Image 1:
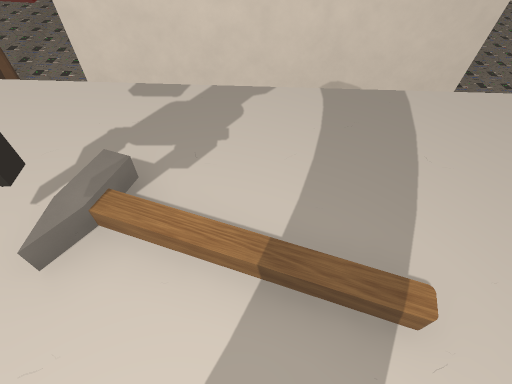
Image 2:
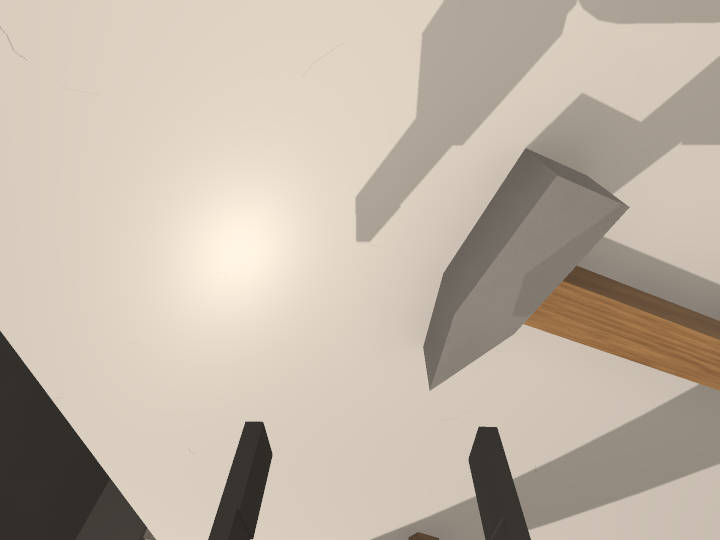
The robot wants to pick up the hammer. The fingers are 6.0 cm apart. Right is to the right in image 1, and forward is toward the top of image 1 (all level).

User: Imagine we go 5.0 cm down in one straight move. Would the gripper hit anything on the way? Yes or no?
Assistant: Yes
